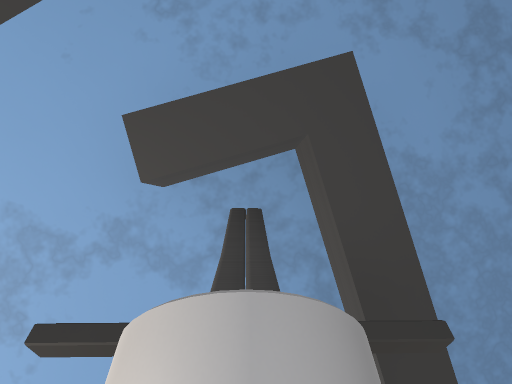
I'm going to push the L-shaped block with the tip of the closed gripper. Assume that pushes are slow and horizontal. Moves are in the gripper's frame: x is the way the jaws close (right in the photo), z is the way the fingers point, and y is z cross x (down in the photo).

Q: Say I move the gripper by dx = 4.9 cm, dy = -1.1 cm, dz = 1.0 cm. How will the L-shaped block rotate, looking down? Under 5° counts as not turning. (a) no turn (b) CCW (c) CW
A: a

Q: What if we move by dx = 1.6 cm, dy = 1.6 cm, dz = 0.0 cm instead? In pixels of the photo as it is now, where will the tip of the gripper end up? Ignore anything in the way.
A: (280, 236)

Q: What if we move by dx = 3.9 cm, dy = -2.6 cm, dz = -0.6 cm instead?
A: (353, 173)

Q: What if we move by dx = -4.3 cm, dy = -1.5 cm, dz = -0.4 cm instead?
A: (132, 191)
